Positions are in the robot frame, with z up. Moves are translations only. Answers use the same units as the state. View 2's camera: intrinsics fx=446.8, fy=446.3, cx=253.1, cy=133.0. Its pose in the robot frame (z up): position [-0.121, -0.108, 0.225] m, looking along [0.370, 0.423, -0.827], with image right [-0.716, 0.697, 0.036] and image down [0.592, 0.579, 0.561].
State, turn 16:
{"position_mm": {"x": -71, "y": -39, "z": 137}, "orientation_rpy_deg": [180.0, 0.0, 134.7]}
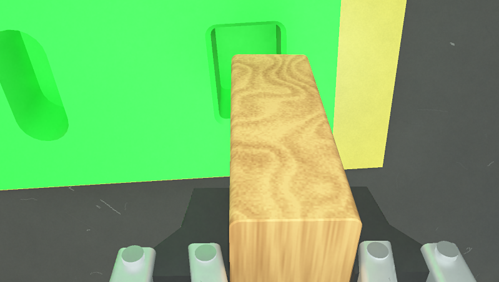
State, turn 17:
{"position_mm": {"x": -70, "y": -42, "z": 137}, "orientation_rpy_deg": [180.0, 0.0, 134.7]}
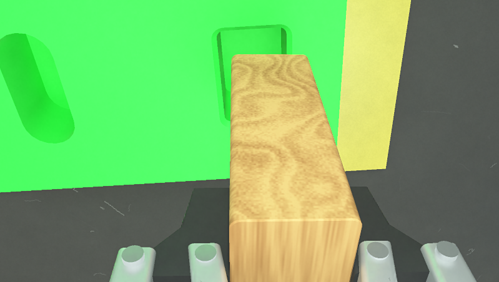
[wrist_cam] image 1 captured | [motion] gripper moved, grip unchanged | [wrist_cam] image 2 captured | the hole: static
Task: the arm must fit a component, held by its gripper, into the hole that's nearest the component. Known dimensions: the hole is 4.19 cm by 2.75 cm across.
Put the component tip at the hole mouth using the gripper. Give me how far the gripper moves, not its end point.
{"x": 4, "y": -1, "z": -25}

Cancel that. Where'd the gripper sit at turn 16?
{"x": -71, "y": -39, "z": 137}
